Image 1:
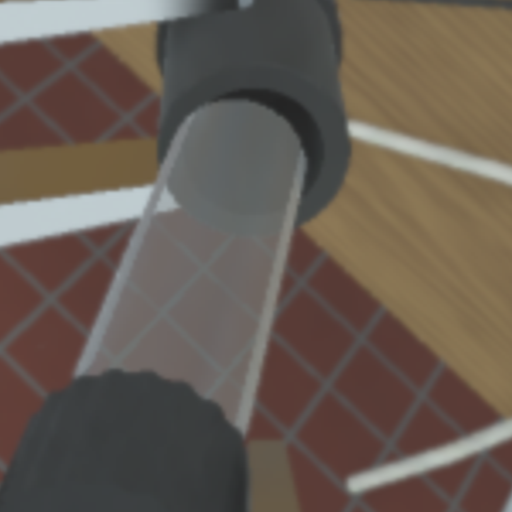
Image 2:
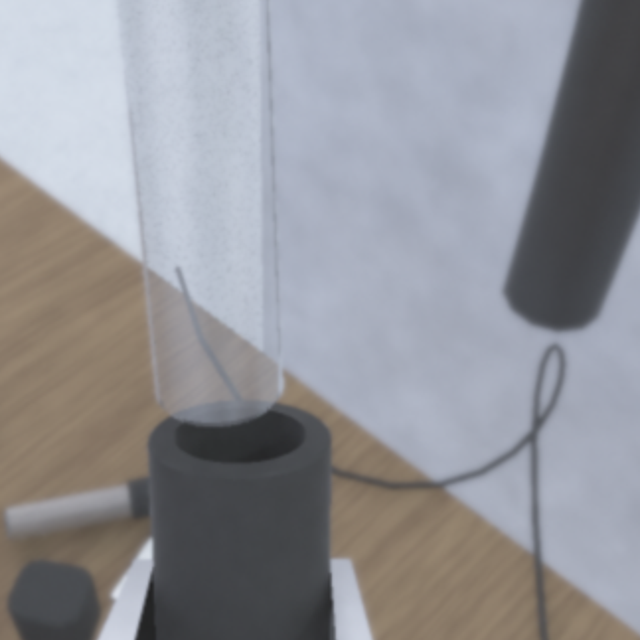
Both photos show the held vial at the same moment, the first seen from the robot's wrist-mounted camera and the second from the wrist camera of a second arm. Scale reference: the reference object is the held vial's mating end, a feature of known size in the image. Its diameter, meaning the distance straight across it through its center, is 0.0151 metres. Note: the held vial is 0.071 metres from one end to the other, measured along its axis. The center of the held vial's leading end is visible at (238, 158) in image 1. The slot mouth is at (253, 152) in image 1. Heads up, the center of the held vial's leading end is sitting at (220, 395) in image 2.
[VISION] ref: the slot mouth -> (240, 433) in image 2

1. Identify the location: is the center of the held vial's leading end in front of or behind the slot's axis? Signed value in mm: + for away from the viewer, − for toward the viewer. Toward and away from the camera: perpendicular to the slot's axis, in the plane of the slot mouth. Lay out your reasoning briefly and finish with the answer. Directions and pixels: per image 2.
Image 2: tip at (220, 395), slot at (240, 433)
Image 1: tip at (238, 158), slot at (253, 152)
Let g be the gap along the axis, d the offset away from image 2's camera, and s the offset to the right in image 2
s ≈ -2.3 mm
In image 2 it looks 4.5 mm out along the axis: 0.91 g + 0.41 d = 4.5
In image 1 it looks -1.7 mm across the axis (right is positive): 0.98 d + 0.18 s = -1.7
Solving: g = 5.5 mm, d = -1.3 mm
Final answer: -1.3
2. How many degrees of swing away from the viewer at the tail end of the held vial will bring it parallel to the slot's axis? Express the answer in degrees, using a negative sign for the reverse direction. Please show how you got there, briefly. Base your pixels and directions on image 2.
If it were straight, the held vial would be seen about 68° from end-on
It's seen about 60° from end-on
Its tail end leans 68 - 60 = 8° toward the viewer, so its tip points away from the viewer
Final answer: 8
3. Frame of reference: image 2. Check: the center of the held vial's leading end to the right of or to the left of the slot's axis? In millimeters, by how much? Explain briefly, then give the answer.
Tip at (220, 395), slot at (240, 433)
Gap along the axis ≈ 5.6 mm
Pushed straight in, it lands at (221, 438)
Its miss has a component of 19.2 px to the left
Scale that way ≈ 8.22 px/mm
Offset = 19.2 / 8.22 = 2.3 mm
Final answer: 2.3 mm left
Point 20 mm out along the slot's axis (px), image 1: (257, 236)
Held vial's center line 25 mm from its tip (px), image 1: (203, 269)
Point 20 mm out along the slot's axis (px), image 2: (237, 275)
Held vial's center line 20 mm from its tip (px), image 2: (209, 238)
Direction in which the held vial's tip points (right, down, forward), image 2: [0.03, 0.91, 0.41]
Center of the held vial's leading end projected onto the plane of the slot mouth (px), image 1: (238, 137)
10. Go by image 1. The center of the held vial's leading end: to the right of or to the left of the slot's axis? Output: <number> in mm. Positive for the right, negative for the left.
-1.7
